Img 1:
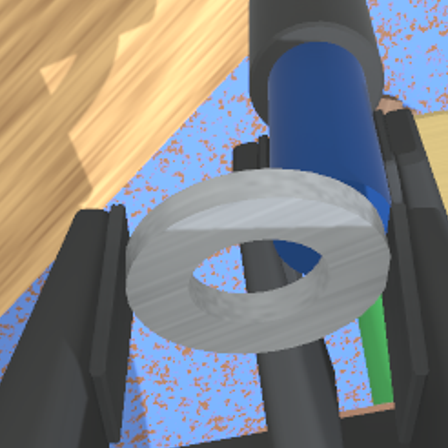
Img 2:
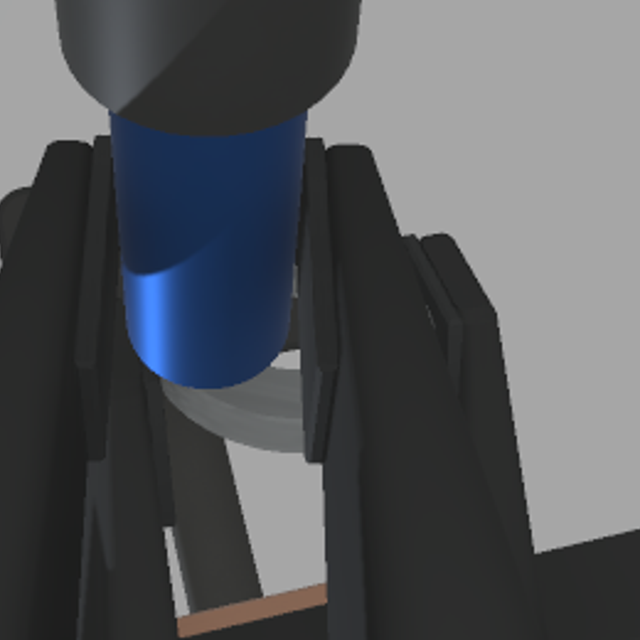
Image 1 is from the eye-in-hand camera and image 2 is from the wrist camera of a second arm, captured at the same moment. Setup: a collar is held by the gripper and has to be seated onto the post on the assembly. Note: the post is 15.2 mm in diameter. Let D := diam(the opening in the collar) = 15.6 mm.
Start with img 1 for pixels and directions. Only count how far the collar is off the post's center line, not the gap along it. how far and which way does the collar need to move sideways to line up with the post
9 mm right

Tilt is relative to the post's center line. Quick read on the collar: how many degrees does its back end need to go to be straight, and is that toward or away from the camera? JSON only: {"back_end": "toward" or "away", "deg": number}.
{"back_end": "toward", "deg": 16.5}

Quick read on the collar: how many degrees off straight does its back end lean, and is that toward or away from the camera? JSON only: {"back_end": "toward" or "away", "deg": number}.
{"back_end": "away", "deg": 16.5}

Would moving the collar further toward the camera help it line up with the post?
No

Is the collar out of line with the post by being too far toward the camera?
Yes

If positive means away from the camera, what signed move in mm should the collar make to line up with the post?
+4 mm

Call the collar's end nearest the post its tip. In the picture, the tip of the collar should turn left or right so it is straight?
right
